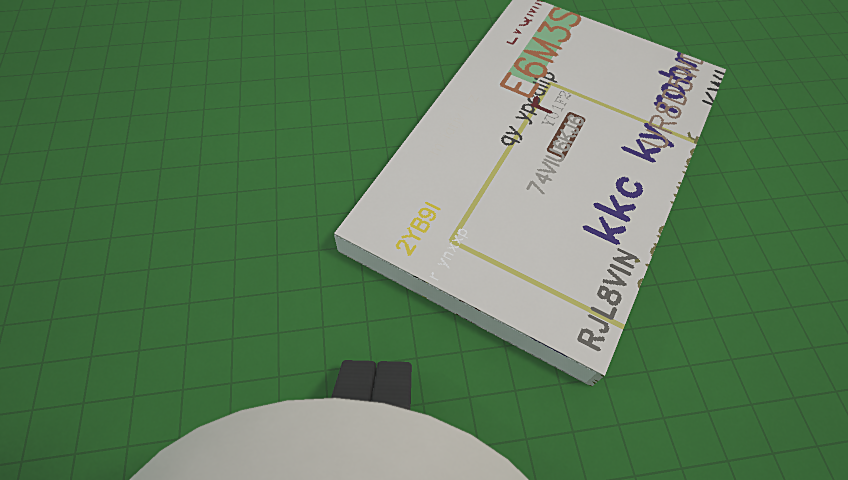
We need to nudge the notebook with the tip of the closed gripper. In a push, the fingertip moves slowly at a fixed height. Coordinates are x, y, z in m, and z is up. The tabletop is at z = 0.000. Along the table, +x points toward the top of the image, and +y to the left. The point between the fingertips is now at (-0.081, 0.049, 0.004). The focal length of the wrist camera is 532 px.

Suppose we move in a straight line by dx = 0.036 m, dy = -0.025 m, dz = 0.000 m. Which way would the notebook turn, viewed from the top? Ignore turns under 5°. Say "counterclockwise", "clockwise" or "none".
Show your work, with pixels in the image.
The push goes from (376, 374) to (459, 264).
In the image, it goes mostly up.
The center of mass is at (548, 153).
The push's line passes through the center of mass.
Pushing up, through the center of mass, slides it with almost no turn.
Answer: none
